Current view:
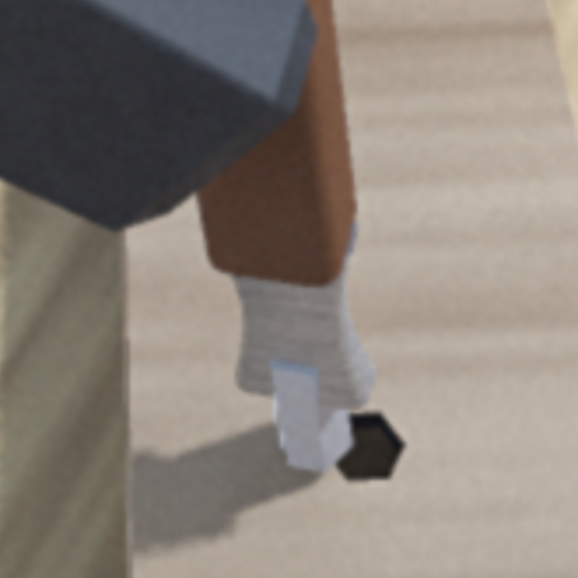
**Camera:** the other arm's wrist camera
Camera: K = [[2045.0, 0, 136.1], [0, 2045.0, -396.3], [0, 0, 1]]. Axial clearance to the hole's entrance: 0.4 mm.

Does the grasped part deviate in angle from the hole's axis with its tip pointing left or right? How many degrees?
6.4° right
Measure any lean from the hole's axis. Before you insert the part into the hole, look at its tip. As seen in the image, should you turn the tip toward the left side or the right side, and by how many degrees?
The left side, 6.4 degrees
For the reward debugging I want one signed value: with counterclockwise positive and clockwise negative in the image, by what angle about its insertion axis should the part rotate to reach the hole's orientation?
17.4°
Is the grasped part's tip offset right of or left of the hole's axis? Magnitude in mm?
3 mm left
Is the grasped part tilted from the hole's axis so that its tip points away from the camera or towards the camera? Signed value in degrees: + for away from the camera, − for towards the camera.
-2.2
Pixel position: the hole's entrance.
(364, 446)
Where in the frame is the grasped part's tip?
(314, 440)
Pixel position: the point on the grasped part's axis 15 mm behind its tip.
(289, 278)
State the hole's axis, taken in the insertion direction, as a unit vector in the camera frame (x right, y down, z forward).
[0.03, 0.79, 0.61]
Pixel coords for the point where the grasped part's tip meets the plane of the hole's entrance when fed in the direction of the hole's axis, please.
(314, 444)
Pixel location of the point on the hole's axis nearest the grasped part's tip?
(364, 442)
